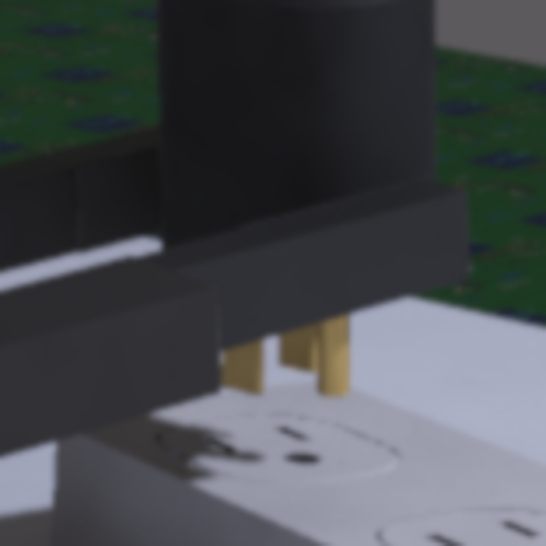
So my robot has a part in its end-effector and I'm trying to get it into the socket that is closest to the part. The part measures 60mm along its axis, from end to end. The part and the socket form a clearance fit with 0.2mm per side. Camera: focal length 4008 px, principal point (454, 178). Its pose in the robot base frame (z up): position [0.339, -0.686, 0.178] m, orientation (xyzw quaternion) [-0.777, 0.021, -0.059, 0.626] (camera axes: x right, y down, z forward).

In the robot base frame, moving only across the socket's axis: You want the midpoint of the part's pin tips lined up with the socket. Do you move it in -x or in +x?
-x
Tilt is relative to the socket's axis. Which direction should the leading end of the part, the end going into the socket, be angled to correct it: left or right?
left
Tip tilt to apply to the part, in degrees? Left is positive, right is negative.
+4°
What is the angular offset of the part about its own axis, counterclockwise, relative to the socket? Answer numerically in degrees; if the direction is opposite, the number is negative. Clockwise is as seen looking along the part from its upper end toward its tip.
+16
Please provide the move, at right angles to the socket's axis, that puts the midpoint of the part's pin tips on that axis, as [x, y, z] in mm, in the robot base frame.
[-2.3, 4.7, 0.0]
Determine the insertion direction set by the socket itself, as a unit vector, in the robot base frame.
[0.00, 0.00, -1.00]
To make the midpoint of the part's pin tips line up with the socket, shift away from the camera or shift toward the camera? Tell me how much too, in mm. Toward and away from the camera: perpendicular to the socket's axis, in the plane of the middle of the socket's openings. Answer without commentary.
away, 4 mm
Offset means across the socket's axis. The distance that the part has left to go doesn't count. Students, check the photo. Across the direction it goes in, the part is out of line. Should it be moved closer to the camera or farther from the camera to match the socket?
Farther
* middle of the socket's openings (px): (278, 448)
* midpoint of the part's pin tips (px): (300, 386)
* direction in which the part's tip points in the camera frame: [0.00, 0.97, 0.24]
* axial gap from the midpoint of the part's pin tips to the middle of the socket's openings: 10 mm
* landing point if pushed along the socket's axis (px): (296, 457)
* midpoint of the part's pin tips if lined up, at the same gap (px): (282, 377)
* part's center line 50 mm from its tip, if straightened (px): (320, 37)
